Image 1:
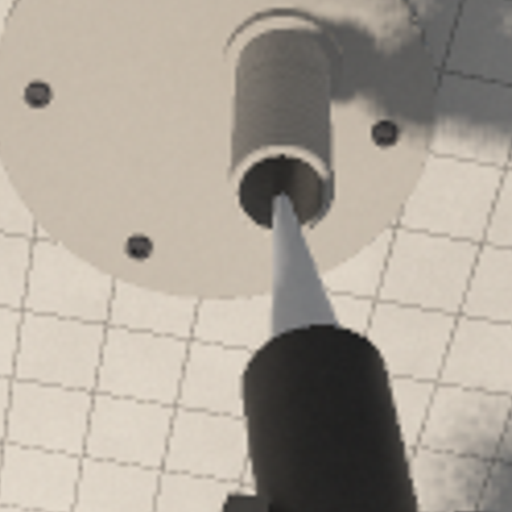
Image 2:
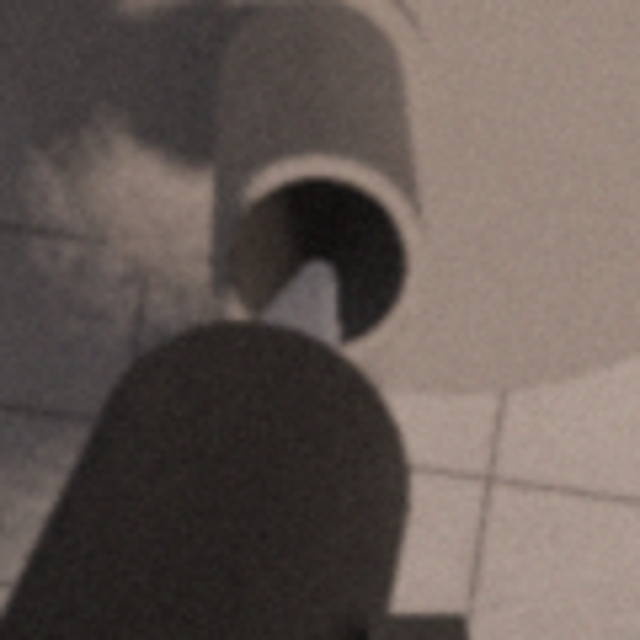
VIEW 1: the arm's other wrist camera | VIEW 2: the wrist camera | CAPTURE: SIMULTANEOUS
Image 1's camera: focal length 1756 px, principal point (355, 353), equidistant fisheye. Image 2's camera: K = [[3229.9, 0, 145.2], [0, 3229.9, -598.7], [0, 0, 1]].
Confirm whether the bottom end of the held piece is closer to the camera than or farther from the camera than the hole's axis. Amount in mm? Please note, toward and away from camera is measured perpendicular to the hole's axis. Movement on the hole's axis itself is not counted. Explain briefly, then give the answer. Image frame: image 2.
Image 2: tip at (318, 277), hole at (317, 263)
Image 1: tip at (281, 200), hole at (281, 193)
Let g be the gap along the axis, d the offset away from image 2's camera, and s the offset to the right in image 2
s ≈ 0.0 mm
In image 2 it looks 0.9 mm out along the axis: 0.36 g + 0.93 d = 0.9
In image 1 it looks 1.0 mm out along the axis: 0.5 g - 0.86 d - 0.02 s = 1.0
Solving: g = 2.2 mm, d = 0.1 mm
=> farther, 0.1 mm

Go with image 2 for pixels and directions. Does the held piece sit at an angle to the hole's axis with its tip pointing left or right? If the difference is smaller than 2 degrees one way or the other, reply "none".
right

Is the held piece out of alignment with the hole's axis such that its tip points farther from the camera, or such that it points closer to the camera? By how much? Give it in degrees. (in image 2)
farther, 5 degrees

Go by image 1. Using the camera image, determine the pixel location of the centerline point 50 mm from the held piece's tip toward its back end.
(329, 462)

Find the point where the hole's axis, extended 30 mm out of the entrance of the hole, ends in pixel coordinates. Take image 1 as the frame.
(280, 320)

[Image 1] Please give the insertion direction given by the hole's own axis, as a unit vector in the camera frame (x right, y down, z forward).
[-0.03, -0.58, 0.81]

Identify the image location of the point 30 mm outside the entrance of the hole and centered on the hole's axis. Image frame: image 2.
(324, 461)

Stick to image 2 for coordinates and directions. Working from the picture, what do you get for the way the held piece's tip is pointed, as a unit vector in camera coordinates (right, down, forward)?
[0.15, -0.03, 0.99]

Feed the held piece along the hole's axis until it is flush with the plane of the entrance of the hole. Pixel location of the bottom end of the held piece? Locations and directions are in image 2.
(318, 264)

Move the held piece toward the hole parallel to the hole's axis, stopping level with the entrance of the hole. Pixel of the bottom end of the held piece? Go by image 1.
(281, 192)

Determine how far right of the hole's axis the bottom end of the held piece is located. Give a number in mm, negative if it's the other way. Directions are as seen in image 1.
0.0
